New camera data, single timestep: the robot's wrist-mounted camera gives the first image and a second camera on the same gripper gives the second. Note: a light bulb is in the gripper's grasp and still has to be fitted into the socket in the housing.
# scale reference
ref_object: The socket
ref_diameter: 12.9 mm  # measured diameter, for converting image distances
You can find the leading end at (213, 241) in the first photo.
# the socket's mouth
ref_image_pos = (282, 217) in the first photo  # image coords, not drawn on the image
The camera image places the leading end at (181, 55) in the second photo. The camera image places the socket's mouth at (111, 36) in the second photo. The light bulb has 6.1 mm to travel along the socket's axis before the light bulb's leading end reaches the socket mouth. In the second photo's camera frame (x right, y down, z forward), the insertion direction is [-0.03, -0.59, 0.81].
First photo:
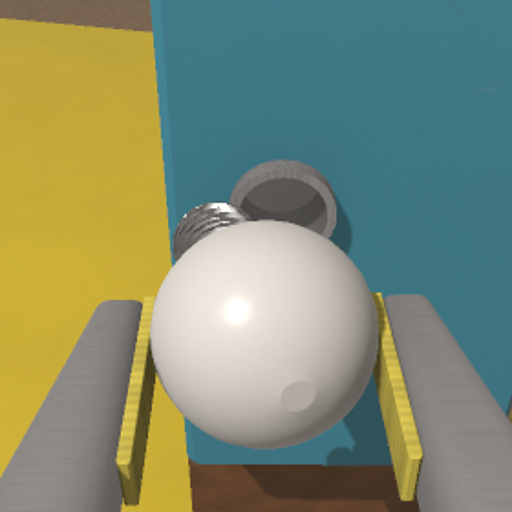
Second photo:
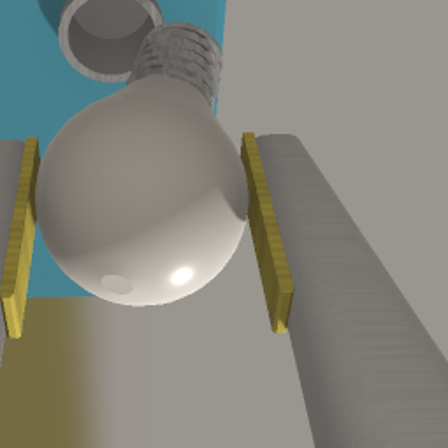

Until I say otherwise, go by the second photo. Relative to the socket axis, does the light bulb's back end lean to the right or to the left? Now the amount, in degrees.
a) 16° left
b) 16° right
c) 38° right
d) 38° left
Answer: a
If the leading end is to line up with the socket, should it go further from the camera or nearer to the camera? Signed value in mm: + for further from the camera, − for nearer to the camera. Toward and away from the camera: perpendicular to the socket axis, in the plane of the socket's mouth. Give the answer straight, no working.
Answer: -1.1
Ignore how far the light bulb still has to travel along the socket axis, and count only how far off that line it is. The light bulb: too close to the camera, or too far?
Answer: Too far
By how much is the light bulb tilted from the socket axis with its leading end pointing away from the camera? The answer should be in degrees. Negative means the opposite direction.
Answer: -9
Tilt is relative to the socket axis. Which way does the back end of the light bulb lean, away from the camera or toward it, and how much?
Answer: Away from the camera, 9 degrees.
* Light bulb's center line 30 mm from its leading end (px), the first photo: (273, 350)
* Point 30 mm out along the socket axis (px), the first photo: (290, 359)
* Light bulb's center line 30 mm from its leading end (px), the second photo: (134, 221)
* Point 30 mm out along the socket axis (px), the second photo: (114, 157)
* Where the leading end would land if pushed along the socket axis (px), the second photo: (177, 35)
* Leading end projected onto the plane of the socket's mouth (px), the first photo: (215, 217)
